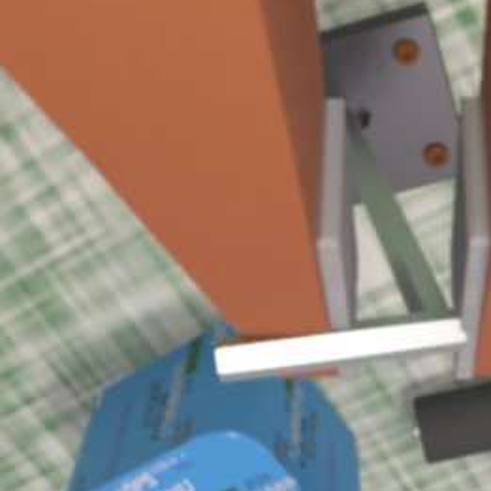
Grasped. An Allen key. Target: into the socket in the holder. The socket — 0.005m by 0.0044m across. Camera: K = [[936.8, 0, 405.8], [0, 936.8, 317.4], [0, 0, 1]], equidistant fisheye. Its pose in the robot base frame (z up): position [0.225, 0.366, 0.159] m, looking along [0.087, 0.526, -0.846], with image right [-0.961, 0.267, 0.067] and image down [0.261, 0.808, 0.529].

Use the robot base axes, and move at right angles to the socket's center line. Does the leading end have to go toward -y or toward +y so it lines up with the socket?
+y

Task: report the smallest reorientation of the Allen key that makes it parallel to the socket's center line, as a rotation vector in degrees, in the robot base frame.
[2, 8, 0]

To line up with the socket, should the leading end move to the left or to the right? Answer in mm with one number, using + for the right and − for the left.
+2.3

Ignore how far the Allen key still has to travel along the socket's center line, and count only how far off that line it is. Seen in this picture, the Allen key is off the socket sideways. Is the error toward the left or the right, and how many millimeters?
Toward the left, 2.3 mm

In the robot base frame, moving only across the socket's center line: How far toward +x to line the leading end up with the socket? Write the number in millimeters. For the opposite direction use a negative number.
-1.6

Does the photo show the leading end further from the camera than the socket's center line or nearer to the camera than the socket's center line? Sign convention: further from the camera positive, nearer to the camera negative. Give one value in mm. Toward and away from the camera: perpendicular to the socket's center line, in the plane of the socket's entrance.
-2.3

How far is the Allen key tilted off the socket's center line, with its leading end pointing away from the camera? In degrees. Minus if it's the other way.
-0.2

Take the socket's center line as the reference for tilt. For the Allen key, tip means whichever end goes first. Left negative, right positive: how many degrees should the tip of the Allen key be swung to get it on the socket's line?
8.2°

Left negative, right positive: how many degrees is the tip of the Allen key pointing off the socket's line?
-8.2°

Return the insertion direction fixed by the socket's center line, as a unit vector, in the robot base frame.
[0.00, 0.00, -1.00]

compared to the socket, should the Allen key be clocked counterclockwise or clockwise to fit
counterclockwise

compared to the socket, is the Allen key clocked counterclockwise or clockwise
clockwise
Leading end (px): (343, 119)
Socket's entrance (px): (357, 118)
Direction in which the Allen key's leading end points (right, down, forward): [-0.21, -0.52, 0.83]
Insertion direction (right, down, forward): [-0.07, -0.53, 0.85]
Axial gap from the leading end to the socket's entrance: 6.7 mm
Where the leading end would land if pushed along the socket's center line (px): (343, 106)
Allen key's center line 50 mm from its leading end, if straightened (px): (346, 268)
